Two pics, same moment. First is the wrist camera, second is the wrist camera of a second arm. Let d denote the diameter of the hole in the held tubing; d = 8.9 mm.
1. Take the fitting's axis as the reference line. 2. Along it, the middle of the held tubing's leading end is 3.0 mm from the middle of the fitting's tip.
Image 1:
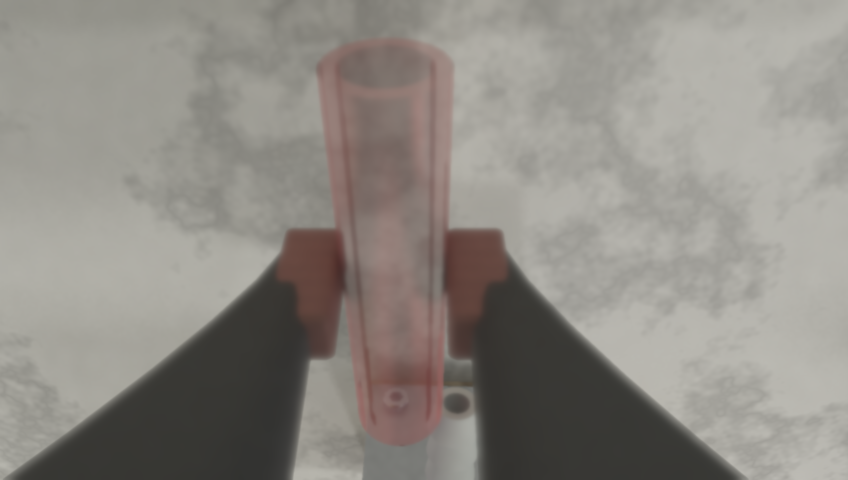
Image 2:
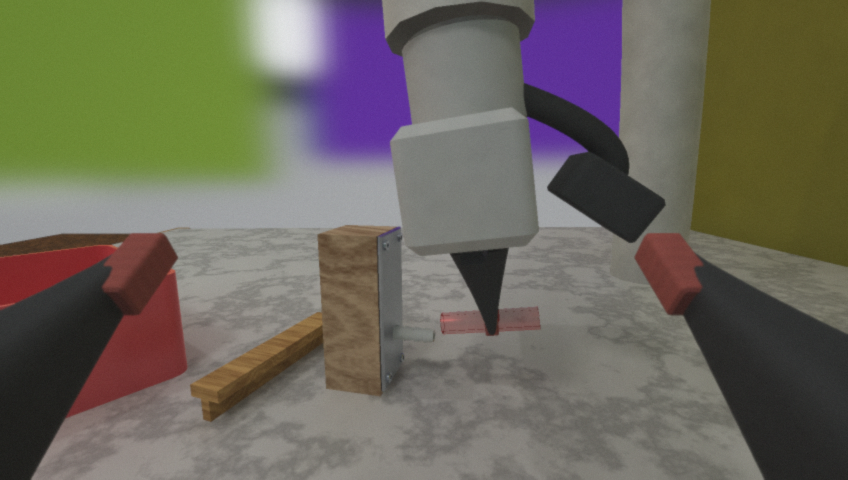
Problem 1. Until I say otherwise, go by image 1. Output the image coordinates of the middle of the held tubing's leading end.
(400, 409)

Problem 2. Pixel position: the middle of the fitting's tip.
(456, 403)

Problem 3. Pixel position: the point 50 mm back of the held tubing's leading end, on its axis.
(387, 104)

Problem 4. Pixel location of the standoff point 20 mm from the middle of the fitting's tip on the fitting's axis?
(466, 303)

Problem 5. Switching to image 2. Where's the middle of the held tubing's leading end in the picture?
(442, 323)

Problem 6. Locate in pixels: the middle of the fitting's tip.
(434, 336)

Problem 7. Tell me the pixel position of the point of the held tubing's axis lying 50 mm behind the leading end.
(531, 318)

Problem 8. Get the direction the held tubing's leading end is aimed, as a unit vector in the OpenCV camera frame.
[-0.97, 0.10, 0.22]

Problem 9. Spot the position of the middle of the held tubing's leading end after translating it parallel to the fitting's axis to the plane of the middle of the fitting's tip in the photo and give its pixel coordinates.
(437, 323)

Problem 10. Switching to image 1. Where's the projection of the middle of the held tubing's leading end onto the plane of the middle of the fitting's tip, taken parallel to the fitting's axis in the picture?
(400, 423)

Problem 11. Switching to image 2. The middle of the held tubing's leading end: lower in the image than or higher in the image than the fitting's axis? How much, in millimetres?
Higher, 7.3 mm

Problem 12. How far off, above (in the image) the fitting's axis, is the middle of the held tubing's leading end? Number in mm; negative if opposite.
+7.3

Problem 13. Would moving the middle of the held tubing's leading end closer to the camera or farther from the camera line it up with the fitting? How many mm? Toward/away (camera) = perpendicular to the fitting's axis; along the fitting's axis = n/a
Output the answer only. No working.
Closer, 6.3 mm

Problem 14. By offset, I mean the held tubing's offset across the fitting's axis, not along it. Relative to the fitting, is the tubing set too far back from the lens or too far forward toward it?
Too far back from the lens, 6.3 mm.

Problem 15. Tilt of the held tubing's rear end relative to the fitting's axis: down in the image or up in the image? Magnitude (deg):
Up, 8°

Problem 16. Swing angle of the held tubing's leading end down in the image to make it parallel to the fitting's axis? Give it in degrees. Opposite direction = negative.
-8

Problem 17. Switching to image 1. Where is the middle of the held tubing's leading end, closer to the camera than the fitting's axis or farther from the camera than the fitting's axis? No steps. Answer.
Closer
